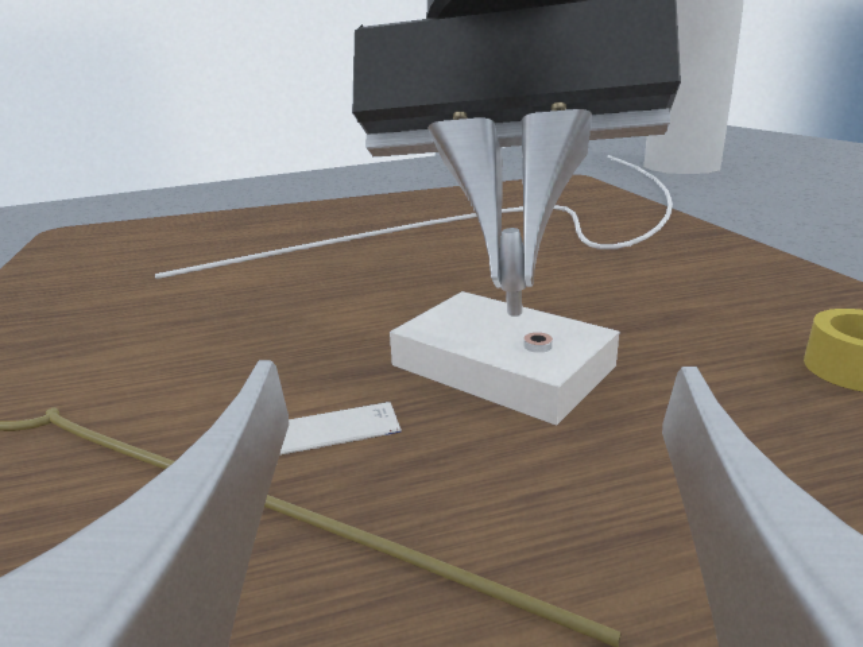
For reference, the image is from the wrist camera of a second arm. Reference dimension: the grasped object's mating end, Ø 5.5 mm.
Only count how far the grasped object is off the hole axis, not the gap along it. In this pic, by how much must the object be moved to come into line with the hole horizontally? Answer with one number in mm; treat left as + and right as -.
-9 mm
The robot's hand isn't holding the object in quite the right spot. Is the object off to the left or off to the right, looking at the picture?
It's off to the left.
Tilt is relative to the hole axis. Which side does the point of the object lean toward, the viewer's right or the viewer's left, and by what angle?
The viewer's right, 4°
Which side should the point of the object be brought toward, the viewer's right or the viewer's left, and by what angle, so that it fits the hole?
The viewer's left, 4°
